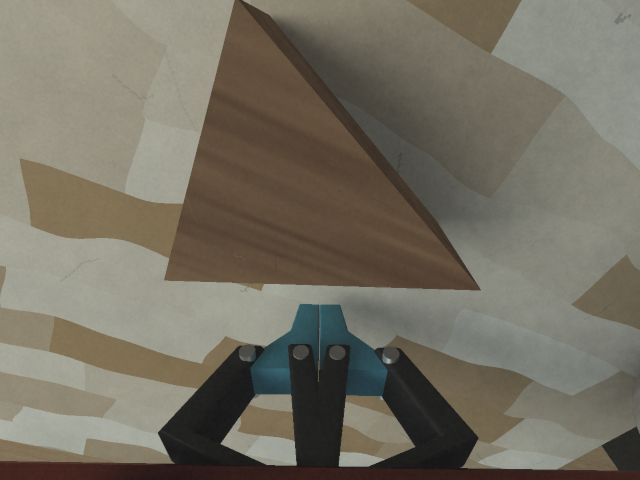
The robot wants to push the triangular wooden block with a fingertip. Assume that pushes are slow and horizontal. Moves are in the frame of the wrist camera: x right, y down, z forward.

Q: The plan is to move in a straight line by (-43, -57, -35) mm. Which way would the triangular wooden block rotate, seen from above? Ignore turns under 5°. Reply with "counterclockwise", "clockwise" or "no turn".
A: clockwise
